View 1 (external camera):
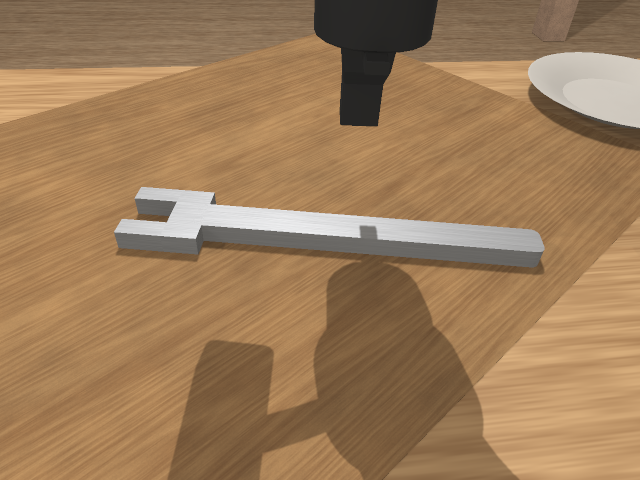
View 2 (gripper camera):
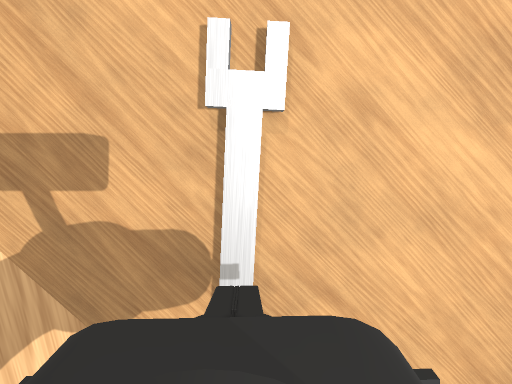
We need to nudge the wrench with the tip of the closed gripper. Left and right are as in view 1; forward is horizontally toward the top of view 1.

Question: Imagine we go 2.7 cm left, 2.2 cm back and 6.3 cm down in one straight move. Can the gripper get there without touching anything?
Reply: Yes.
